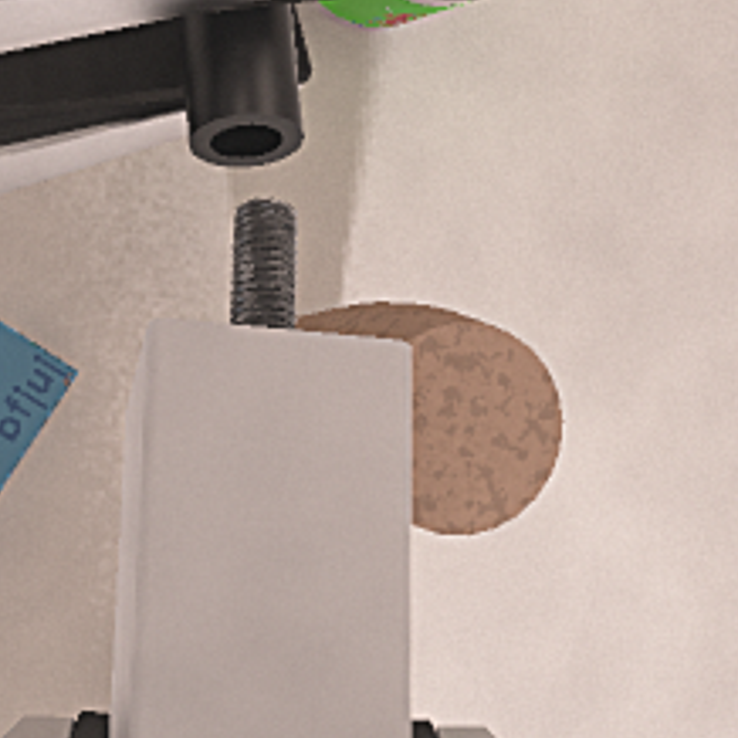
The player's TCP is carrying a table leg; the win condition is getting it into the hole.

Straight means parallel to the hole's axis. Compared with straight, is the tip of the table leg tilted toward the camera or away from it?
The tip is tilted 5° away from the camera.

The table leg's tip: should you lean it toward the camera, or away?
toward

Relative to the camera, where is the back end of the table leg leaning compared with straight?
Toward the camera

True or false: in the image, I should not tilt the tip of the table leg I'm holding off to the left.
False

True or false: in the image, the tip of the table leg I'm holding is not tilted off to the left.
True

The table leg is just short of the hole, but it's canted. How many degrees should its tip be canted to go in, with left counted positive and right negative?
+6°

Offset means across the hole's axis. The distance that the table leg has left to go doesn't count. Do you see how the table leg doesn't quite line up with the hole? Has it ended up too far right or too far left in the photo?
It's ended up too far right.
